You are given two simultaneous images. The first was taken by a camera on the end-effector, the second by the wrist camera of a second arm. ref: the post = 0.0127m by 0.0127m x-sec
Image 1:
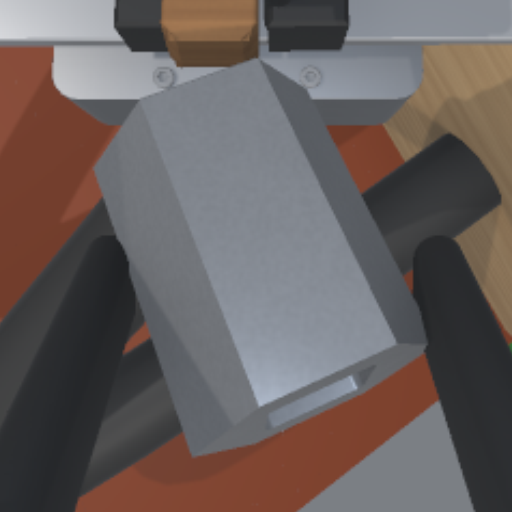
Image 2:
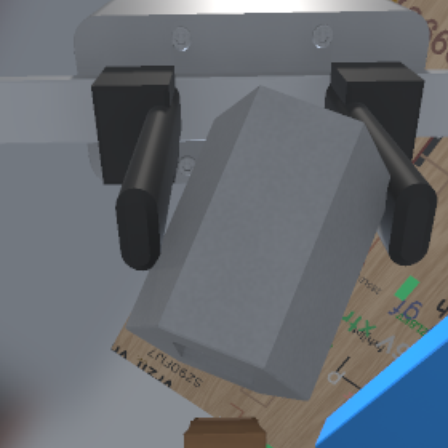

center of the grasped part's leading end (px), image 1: (202, 125)
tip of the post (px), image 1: (211, 54)
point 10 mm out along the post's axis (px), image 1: (209, 124)
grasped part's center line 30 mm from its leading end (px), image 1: (293, 337)
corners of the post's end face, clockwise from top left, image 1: (168, 37), (249, 37), (251, 68), (176, 69)
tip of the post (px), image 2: (224, 418)
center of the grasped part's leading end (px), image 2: (215, 364)
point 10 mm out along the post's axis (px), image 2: (223, 356)
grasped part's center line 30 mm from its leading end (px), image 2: (286, 192)
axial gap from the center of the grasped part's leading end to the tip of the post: 8.6 mm
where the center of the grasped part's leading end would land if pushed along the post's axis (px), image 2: (216, 420)
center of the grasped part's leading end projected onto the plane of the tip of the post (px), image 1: (204, 67)
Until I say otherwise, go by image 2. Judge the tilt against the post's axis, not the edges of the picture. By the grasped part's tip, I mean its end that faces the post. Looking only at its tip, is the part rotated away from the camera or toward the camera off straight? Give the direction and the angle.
Toward the camera, 6°
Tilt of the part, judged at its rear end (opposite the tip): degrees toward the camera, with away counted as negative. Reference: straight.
-6°
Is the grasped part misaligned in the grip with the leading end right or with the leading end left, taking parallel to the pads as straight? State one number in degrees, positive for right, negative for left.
-23
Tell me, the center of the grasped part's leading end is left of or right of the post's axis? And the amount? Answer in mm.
left, 1.3 mm
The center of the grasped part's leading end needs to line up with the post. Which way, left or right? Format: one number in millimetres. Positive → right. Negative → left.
1.3
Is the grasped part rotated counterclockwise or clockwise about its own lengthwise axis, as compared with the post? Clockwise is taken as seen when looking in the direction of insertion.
clockwise
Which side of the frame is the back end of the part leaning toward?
Right
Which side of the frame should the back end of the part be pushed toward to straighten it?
Left
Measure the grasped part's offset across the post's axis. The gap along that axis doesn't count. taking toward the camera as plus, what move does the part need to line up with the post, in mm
-4.5 mm
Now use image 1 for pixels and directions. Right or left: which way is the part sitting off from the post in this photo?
left
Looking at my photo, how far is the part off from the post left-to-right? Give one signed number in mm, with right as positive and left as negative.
-0.9 mm
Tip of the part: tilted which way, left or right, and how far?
23° to the left
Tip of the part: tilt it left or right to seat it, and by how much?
Right by 23°
